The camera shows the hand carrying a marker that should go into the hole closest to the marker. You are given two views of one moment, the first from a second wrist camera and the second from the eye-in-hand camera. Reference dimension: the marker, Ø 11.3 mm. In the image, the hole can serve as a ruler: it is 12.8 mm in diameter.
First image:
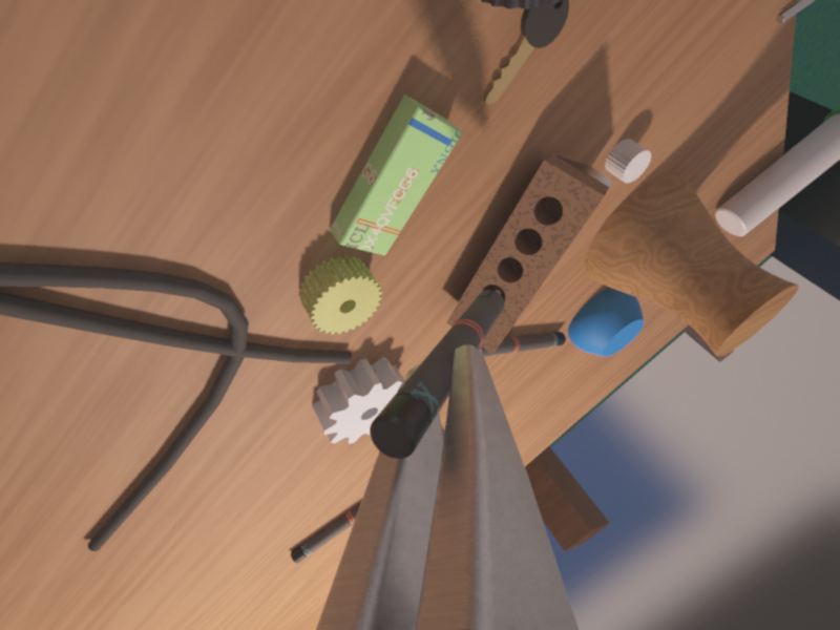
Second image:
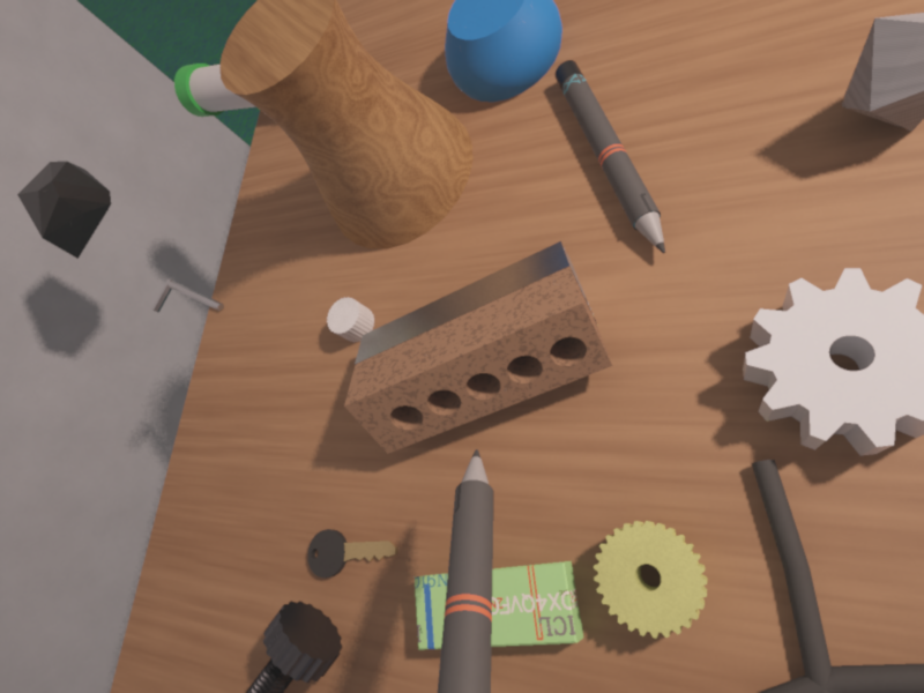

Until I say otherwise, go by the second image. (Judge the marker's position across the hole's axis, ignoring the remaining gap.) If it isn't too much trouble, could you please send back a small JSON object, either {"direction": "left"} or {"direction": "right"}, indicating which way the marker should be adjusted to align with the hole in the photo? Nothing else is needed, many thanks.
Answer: {"direction": "right"}
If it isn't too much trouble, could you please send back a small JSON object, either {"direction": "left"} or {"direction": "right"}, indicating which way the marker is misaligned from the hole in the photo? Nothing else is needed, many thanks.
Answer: {"direction": "left"}
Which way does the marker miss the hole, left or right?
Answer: left
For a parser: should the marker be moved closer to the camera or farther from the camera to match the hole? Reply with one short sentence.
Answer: It should be moved farther from the camera.
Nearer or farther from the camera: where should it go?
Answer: farther
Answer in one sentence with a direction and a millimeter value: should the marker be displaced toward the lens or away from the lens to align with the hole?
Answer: It should be displaced 1 mm away from the lens.
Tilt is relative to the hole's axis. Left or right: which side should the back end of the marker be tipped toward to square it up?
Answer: Right
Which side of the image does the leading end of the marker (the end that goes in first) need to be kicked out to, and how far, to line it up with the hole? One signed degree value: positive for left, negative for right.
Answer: 4°
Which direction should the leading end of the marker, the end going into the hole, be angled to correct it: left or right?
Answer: left
